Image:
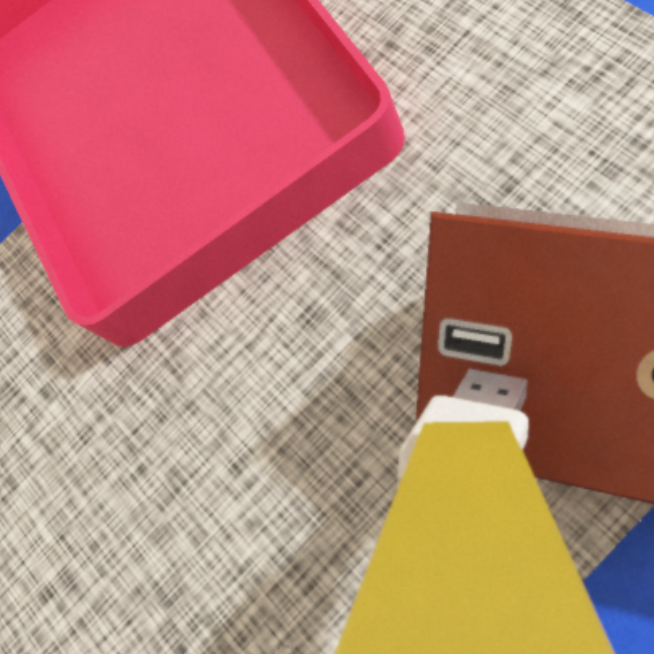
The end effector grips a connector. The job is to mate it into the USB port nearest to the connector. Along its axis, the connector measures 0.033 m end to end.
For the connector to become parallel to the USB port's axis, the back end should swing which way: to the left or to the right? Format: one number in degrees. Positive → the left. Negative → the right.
-2
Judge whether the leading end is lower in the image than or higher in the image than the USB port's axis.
Lower
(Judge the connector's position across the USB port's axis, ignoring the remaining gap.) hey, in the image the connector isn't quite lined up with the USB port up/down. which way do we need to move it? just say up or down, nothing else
up
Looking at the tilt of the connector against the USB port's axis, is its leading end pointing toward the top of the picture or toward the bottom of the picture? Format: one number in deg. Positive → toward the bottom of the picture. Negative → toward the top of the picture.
-20
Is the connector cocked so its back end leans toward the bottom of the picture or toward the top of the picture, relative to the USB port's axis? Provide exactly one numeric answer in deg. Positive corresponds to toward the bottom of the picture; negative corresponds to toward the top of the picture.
20
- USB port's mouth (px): (474, 341)
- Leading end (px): (497, 382)
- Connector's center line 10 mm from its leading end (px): (482, 412)
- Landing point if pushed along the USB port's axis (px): (500, 380)
